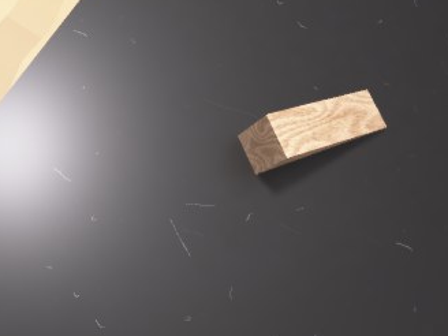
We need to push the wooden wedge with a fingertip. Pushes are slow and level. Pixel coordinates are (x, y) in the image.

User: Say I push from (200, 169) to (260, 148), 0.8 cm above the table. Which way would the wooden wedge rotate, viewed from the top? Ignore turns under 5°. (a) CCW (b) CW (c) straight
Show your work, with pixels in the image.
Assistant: In the image, it goes mostly right.
The center of mass is at (304, 132).
The push's line passes through the center of mass.
Pushing right, through the center of mass, slides it with almost no turn.
Answer: c
